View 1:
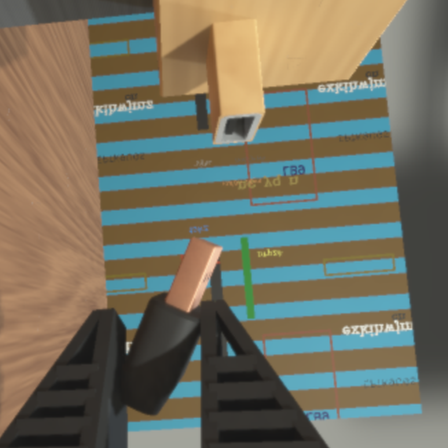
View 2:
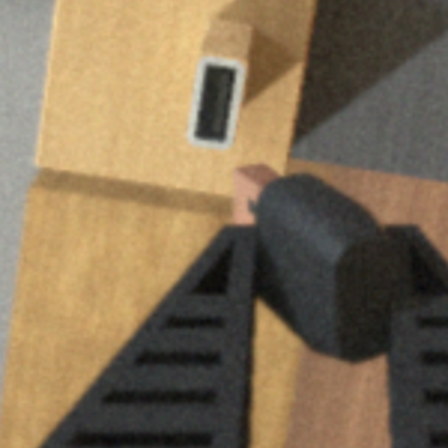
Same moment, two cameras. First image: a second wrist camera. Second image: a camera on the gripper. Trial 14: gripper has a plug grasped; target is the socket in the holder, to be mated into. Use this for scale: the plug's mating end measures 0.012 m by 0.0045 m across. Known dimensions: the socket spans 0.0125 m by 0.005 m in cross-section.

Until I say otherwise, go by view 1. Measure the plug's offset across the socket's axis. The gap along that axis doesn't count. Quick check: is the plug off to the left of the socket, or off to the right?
It's off to the left.

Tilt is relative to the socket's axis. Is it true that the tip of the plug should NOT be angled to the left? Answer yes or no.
no

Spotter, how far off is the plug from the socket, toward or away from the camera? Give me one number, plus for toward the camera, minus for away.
+5.8 mm

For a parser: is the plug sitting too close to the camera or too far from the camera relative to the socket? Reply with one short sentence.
It is too close to the camera.

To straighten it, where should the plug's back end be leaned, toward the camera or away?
It should be leaned toward the camera.
